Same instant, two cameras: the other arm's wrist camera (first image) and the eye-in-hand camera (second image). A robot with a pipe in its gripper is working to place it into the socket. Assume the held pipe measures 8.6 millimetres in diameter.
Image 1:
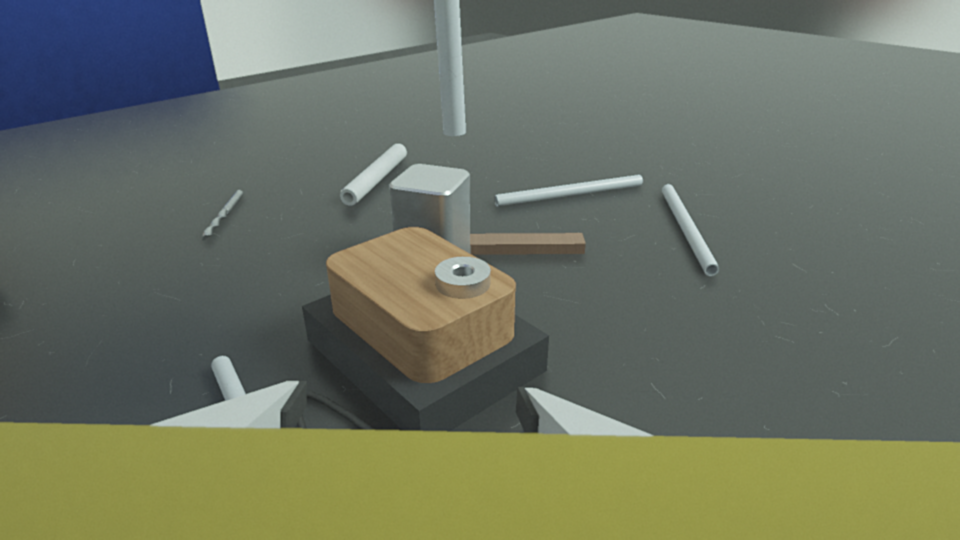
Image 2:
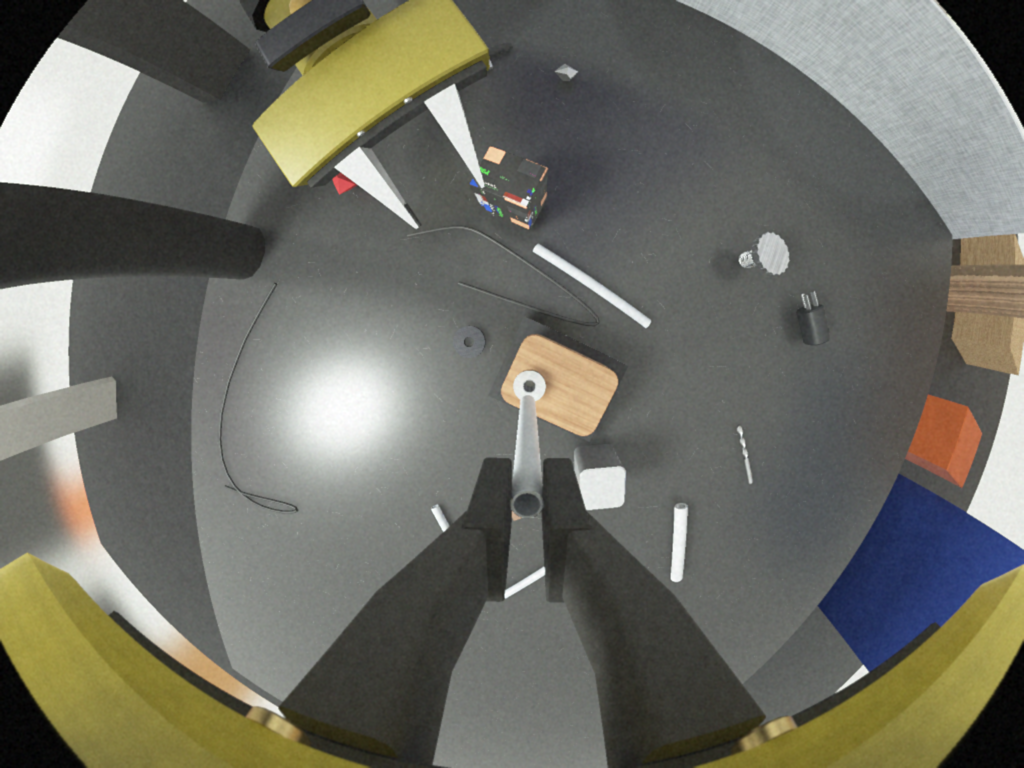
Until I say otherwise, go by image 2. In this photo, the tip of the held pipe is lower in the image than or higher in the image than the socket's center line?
higher
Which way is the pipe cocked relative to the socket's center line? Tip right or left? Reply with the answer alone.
left
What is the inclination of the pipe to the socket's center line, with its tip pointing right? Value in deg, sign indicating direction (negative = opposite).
-2
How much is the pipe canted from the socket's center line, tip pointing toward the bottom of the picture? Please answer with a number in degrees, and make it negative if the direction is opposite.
1
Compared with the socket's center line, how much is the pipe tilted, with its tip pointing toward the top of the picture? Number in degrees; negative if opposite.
-1
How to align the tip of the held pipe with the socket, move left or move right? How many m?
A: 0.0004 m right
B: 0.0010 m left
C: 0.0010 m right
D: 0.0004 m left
B
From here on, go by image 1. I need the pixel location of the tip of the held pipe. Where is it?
(454,132)
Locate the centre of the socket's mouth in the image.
(462,270)
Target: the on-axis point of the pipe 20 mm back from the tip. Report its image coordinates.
(451,79)
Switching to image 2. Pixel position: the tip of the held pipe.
(527,402)
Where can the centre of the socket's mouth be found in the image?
(529,386)
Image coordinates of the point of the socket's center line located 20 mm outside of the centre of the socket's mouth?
(528,391)
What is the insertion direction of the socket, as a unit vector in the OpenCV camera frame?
[0.08, -0.18, 0.98]
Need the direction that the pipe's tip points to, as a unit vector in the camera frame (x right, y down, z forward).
[0.04, -0.17, 0.99]
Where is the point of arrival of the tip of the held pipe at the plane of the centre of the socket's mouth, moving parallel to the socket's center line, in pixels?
(530,383)
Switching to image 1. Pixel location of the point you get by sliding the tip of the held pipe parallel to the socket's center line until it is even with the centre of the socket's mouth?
(457,272)
